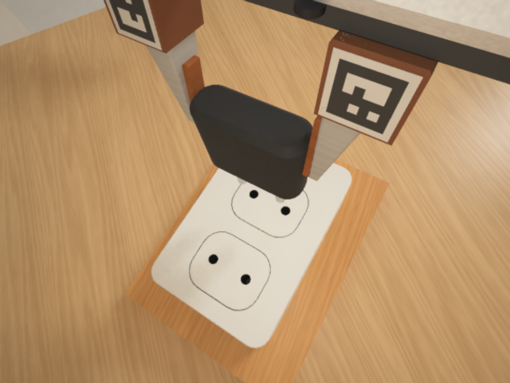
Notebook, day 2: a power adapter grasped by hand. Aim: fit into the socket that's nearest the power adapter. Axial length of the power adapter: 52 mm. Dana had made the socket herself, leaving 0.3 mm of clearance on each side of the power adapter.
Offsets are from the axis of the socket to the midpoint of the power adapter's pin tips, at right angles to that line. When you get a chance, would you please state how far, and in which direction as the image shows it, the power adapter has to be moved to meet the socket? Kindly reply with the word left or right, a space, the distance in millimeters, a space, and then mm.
right 2.4 mm
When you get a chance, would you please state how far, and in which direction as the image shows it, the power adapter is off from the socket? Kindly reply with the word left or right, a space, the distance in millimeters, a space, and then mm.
left 2.4 mm
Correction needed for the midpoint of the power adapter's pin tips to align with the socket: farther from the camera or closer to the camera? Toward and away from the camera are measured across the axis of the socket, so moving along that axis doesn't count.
Farther
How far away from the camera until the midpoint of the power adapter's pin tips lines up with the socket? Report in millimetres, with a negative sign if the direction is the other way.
2.8
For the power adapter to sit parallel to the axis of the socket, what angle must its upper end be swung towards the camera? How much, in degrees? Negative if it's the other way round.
1
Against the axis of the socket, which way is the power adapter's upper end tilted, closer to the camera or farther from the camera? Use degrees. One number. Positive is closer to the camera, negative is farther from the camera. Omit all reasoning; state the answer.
-1
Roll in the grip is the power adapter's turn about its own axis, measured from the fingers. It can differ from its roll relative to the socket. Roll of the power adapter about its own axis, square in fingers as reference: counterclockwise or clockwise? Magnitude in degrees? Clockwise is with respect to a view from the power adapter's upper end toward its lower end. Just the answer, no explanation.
Counterclockwise, 1°
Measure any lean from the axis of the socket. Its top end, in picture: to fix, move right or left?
left
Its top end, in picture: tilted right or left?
right
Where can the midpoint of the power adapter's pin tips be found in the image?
(261, 189)
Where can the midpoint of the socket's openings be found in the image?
(269, 202)
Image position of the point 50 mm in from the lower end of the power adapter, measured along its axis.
(248, 118)
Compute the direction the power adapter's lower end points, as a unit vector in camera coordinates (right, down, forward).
[0.09, 0.40, 0.91]
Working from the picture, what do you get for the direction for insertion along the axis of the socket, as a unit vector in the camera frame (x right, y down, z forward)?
[0.11, 0.37, 0.92]
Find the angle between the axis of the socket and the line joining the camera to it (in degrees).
20°
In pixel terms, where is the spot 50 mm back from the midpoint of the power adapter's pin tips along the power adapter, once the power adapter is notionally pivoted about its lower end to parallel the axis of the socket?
(245, 123)
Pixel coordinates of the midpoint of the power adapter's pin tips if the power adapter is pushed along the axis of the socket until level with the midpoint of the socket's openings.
(266, 208)
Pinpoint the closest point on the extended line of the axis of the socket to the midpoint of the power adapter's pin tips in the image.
(265, 182)
